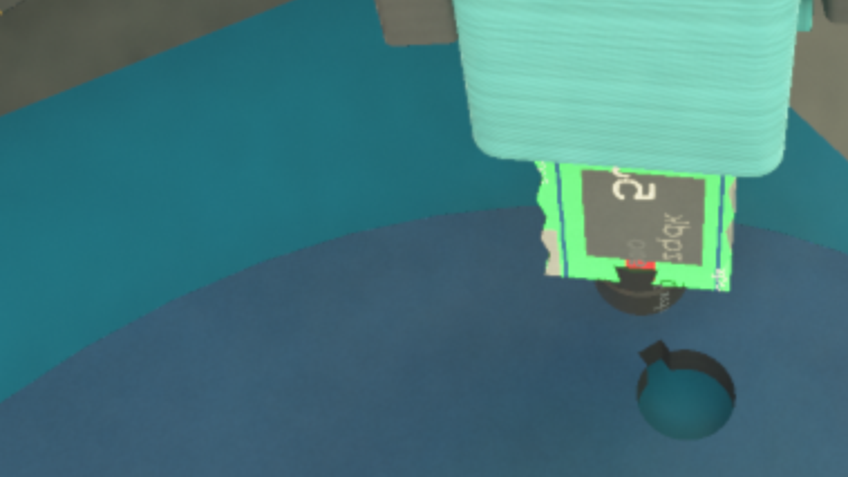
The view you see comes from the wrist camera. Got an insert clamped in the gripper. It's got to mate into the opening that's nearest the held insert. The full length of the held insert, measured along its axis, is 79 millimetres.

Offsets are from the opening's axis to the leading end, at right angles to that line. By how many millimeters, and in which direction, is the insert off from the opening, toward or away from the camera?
9.3 mm away from the camera
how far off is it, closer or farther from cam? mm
farther, 9.3 mm
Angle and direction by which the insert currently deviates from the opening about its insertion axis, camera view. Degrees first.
40° clockwise
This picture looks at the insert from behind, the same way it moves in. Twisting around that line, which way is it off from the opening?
Clockwise.
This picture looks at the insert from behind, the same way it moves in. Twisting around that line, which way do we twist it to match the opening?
Counterclockwise.
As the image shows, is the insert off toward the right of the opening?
No
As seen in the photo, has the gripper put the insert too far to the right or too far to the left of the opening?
It has put it too far to the left.
